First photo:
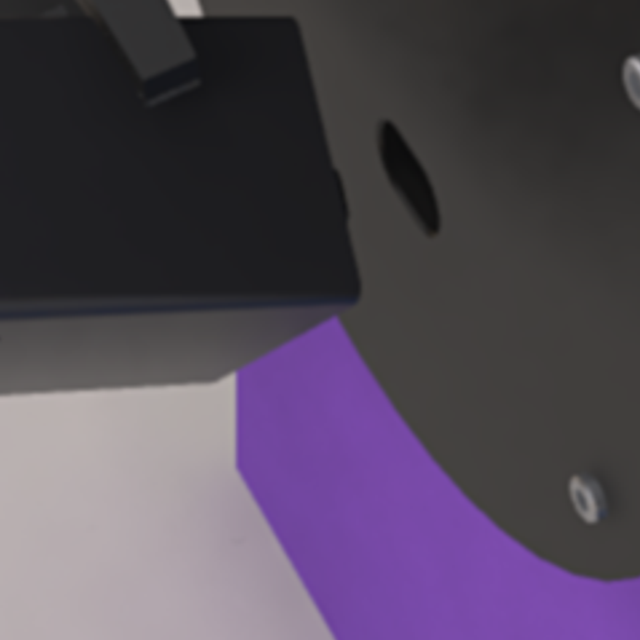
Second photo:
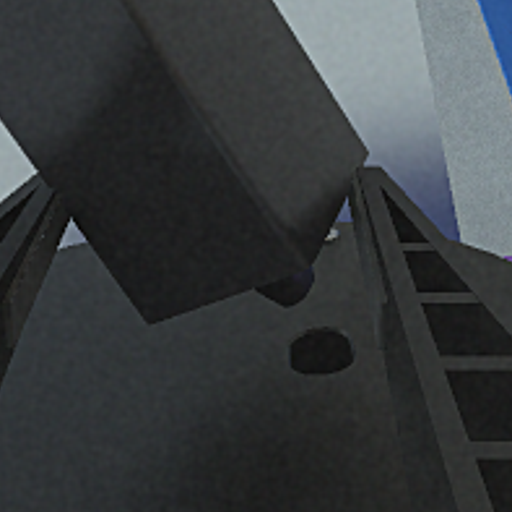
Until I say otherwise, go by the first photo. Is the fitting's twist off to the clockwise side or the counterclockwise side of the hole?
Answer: clockwise

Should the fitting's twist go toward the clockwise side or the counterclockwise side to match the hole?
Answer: counterclockwise

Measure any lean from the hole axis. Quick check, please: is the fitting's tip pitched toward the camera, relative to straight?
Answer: No

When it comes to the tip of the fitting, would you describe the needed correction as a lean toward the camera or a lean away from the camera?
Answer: Toward

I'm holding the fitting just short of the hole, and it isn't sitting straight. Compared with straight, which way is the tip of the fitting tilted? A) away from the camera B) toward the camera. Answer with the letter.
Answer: A

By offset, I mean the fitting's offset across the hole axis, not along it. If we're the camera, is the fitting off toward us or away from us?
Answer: toward us

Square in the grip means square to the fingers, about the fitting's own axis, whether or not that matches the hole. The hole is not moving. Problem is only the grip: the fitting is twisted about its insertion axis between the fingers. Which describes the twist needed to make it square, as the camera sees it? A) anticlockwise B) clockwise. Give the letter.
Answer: A

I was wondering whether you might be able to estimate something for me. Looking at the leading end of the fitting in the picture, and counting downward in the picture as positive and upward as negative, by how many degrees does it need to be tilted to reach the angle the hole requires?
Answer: -14.3°

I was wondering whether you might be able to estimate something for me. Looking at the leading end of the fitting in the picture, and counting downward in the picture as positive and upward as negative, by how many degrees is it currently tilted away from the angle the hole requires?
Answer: +14.3°
